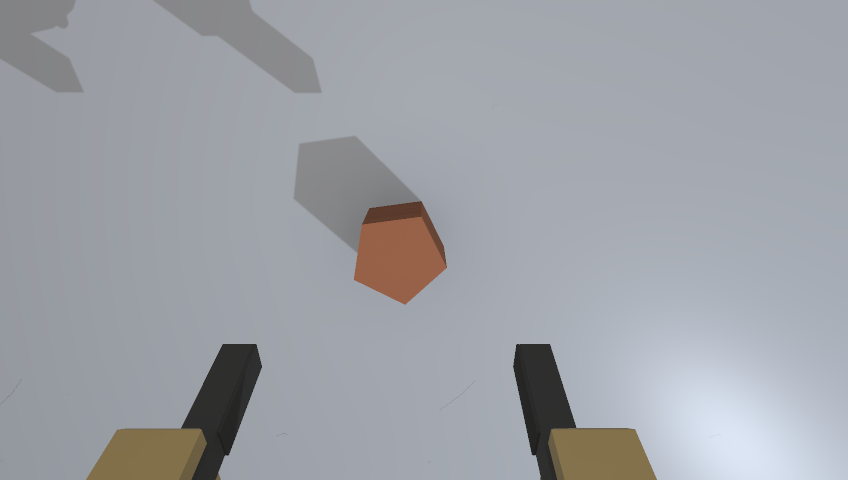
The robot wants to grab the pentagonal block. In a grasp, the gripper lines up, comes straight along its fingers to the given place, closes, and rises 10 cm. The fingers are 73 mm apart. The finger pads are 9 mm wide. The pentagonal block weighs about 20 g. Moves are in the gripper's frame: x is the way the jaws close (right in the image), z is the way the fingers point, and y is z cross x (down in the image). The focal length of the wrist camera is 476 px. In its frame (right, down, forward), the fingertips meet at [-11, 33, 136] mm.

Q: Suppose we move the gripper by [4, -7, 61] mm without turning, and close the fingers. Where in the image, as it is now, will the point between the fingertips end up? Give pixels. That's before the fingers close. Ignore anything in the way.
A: [407, 225]

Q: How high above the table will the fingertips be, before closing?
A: 16 mm

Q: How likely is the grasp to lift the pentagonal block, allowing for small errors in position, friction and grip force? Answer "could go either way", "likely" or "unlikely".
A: likely

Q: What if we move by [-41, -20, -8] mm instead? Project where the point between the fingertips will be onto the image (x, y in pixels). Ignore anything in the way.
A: [216, 321]

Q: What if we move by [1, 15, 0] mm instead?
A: [392, 390]
